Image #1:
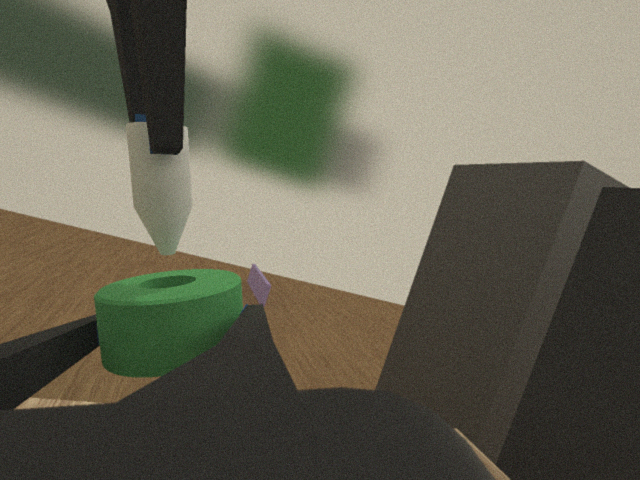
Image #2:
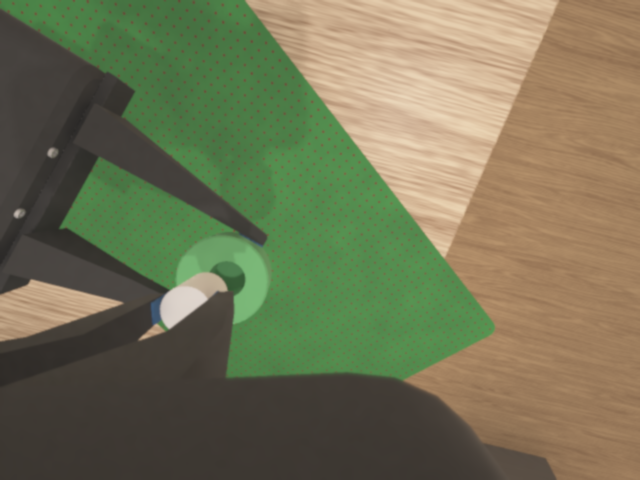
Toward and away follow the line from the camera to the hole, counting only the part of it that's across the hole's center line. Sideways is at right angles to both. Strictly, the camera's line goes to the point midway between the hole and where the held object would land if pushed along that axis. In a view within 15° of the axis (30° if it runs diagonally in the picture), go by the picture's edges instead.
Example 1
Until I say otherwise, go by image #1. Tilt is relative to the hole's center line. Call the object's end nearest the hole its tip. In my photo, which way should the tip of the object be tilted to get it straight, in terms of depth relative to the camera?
Toward the camera
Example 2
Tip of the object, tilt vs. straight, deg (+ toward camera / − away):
-2.2°
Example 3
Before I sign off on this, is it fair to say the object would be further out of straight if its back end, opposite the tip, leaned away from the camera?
No
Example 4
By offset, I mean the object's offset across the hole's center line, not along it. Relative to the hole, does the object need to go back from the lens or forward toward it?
Back from the lens, 3 mm.
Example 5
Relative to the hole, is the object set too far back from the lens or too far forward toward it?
Too far forward toward the lens, 3 mm.
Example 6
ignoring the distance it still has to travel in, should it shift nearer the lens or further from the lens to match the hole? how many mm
further from the lens, 3 mm
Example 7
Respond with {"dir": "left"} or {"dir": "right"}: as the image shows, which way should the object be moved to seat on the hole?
{"dir": "left"}
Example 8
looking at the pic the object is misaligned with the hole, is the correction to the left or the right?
to the left
